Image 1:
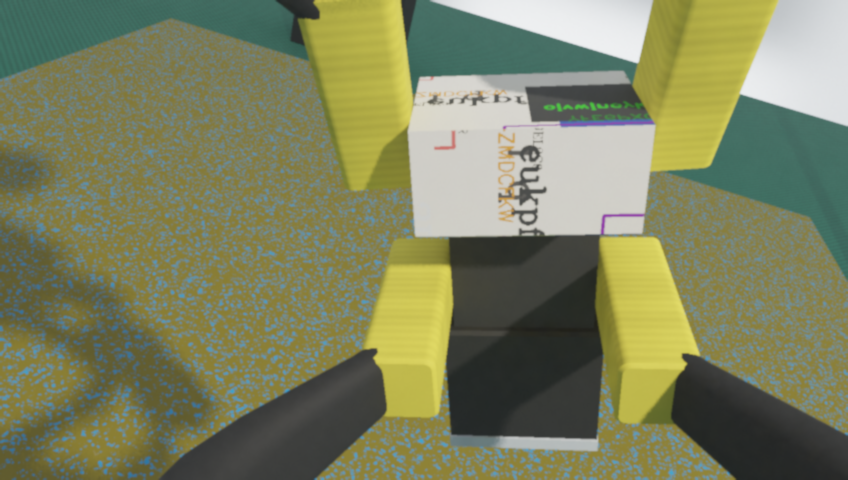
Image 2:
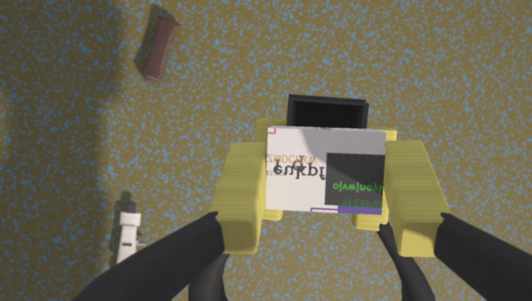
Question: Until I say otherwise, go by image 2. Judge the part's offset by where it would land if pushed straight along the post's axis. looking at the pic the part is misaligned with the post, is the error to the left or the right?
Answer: to the left

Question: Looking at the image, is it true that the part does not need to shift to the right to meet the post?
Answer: No

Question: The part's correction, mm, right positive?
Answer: 1.0 mm

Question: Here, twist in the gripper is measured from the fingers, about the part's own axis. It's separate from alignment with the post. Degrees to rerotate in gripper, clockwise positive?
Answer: -3°

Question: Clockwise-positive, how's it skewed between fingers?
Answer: +3°

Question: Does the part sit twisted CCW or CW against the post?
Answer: It sits twisted 3° CCW.

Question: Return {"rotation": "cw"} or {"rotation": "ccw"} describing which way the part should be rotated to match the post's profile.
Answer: {"rotation": "cw"}

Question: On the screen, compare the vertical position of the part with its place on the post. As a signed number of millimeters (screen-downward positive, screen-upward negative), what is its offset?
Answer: +10.9 mm

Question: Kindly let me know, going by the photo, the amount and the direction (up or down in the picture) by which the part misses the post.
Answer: Down, 10.9 mm
